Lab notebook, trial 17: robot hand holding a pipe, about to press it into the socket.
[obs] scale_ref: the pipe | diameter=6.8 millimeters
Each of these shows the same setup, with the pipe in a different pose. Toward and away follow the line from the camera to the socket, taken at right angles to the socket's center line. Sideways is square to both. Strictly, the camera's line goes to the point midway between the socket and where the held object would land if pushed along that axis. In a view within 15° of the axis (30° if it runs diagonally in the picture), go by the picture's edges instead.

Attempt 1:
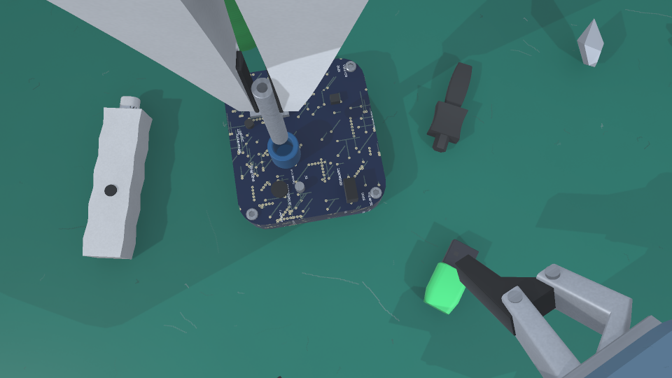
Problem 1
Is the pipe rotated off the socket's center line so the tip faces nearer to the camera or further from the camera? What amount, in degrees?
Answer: 0°
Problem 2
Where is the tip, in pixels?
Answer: (279, 136)

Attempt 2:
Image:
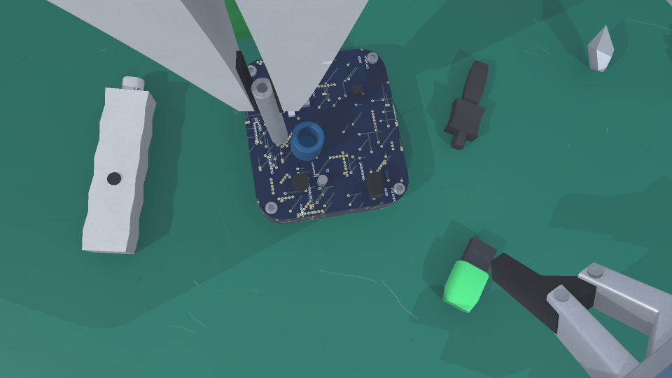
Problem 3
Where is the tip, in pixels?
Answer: (279, 136)

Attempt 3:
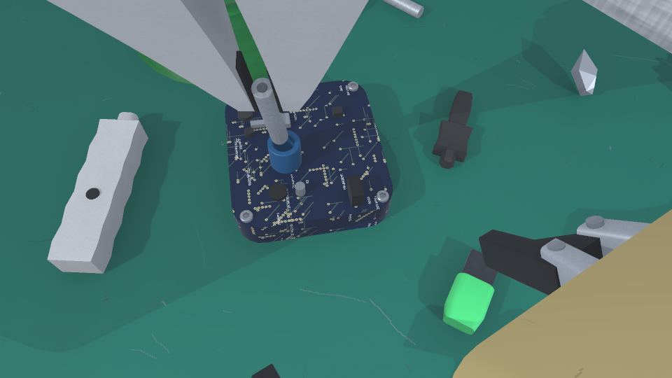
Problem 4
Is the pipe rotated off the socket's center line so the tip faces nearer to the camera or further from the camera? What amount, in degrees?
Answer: further, 19°
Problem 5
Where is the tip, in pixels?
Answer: (279, 136)

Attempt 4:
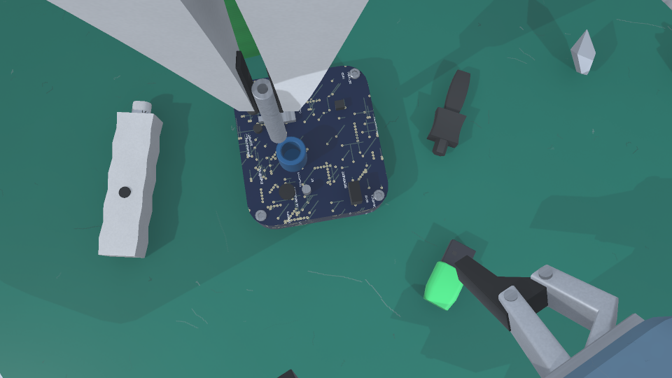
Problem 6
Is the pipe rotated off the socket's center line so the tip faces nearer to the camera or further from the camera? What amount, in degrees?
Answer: 0°
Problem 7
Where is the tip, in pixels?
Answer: (278, 135)
